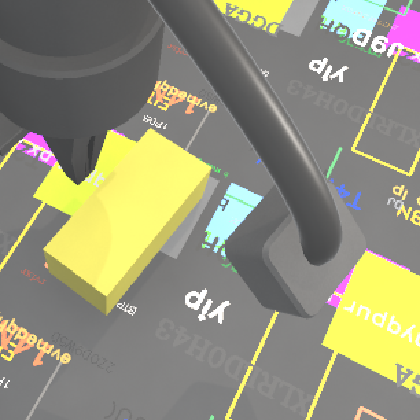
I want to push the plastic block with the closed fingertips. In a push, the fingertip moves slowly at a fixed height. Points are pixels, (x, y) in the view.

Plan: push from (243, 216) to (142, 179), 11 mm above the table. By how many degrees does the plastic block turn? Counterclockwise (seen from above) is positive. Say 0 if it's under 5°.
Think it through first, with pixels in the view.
In the view, it goes mostly left.
The center of mass is at (128, 221). Projected to the push's height, it's at (128, 226).
The push's line passes above the center of mass.
Pushing left, above the center of mass, turns it counterclockwise.
Answer: 37
